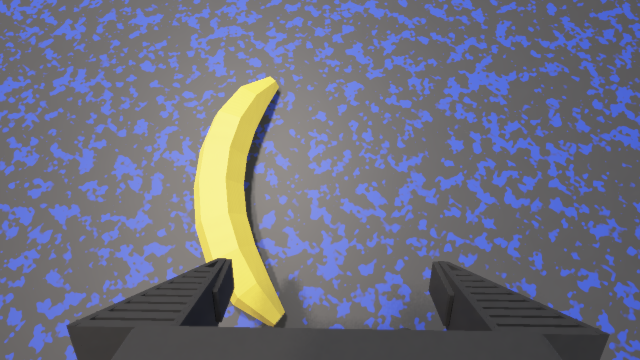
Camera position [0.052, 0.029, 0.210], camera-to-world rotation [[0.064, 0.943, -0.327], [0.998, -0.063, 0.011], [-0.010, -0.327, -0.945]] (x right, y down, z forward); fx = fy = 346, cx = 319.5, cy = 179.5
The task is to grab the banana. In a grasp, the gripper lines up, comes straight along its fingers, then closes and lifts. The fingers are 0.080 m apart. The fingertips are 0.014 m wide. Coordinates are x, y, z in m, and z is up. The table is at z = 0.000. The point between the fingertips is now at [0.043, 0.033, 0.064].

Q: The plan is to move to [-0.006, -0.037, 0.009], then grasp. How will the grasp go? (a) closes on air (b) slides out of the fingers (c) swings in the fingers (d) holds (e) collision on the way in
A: d

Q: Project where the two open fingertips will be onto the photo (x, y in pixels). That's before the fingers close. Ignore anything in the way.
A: [141, 203] and [274, 205]

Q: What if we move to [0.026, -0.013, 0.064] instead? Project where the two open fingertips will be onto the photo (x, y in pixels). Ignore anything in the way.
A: [126, 238] and [315, 241]

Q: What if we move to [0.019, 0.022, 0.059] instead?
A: [214, 220] and [395, 222]

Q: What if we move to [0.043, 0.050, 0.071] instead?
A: [273, 268] and [479, 271]
